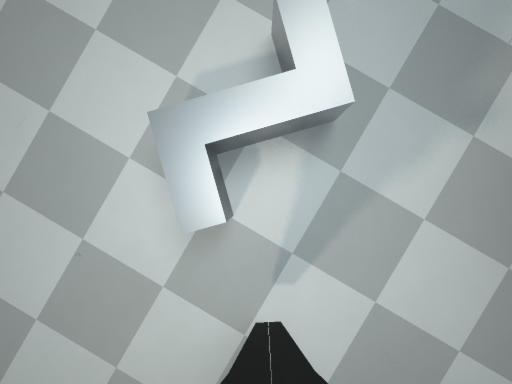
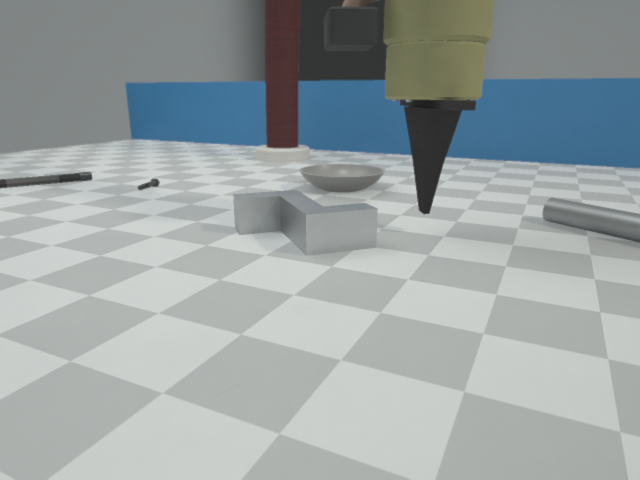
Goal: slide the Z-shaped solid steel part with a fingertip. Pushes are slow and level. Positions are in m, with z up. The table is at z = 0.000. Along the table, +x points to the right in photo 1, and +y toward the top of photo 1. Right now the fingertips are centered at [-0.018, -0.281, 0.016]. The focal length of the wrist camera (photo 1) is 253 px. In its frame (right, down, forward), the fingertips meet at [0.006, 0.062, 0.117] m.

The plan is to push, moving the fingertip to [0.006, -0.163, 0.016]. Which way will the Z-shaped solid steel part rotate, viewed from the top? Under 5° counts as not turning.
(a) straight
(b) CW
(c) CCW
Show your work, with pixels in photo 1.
The push goes from [268, 326] to [321, 68].
In photo 1, it goes mostly up.
The center of mass is at [251, 117].
The push's line passes right of the center of mass.
Pushing up, right of the center of mass, turns it counterclockwise.
Answer: c

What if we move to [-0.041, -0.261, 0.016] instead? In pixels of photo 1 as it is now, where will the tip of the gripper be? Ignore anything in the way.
[220, 281]

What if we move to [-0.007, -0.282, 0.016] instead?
[292, 328]

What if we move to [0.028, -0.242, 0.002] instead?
[359, 235]

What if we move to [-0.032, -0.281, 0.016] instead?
[238, 325]

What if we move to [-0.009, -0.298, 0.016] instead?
[289, 361]
